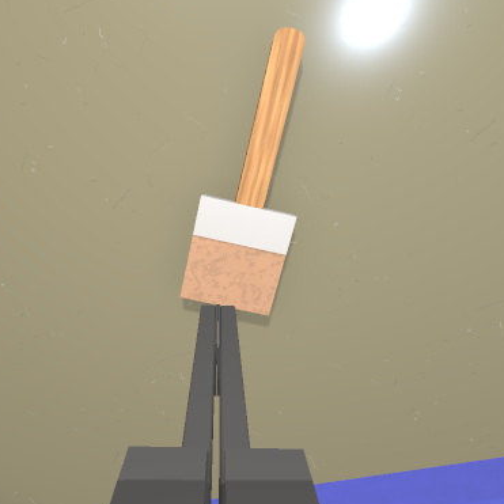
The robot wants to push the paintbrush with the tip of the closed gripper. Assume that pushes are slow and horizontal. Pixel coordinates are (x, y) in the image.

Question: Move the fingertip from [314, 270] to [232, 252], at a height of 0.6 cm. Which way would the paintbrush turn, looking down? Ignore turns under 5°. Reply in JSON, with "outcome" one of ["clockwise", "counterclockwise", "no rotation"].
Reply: {"outcome": "clockwise"}
